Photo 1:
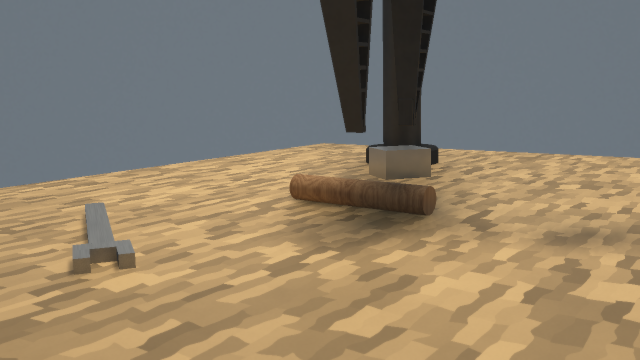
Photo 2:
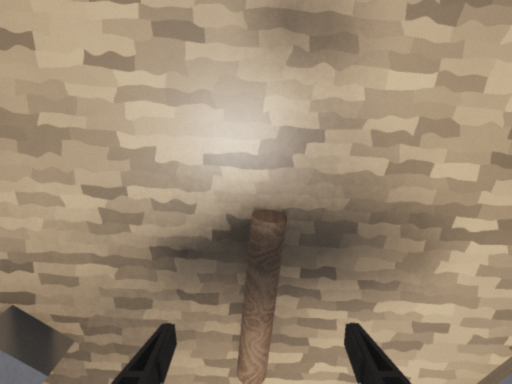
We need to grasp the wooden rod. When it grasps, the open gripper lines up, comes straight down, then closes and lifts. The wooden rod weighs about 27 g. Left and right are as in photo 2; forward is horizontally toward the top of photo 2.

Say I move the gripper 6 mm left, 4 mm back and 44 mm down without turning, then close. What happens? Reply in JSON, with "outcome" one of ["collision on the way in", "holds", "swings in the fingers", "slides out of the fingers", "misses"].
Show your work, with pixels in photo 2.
Open fingertips: (185, 285) and (313, 284)
Their height above the table: 18 mm
Way in: clear.
The fingers overlap it by 4 mm from their tips.
They meet a corner or a slope.
That's too steep for friction to hold.
Answer: {"outcome": "slides out of the fingers"}

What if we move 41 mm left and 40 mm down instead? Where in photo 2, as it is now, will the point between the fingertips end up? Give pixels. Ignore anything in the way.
(193, 283)

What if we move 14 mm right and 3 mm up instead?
(290, 337)

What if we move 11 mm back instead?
(259, 351)

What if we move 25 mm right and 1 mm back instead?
(312, 336)

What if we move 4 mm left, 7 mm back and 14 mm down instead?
(252, 323)

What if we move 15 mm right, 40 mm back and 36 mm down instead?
(283, 341)
